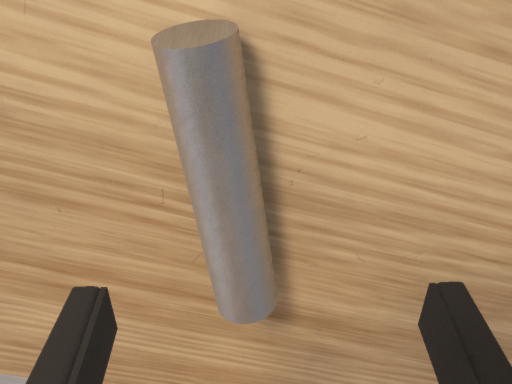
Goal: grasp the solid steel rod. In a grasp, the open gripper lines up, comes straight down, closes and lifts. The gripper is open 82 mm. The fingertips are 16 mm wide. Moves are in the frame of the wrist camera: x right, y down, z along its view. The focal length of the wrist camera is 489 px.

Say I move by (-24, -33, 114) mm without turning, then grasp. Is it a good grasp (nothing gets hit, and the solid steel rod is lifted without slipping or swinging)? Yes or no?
Yes
